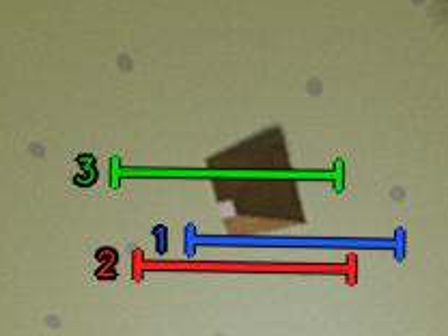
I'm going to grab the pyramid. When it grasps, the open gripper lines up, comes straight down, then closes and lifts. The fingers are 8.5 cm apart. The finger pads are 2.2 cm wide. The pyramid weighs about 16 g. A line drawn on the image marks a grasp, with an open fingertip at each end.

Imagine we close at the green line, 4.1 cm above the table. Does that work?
Yes.
